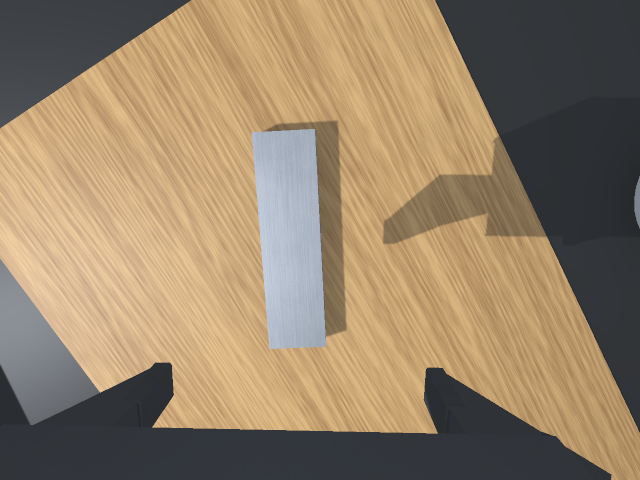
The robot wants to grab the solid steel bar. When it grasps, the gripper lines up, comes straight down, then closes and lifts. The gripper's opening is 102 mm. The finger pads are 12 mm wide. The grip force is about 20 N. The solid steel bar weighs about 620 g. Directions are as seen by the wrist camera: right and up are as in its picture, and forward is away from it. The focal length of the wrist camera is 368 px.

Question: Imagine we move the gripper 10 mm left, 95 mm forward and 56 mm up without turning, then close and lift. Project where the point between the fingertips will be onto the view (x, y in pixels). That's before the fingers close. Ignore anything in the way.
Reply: [291, 241]

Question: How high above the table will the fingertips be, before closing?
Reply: 4 mm

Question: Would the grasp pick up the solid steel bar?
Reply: Yes.
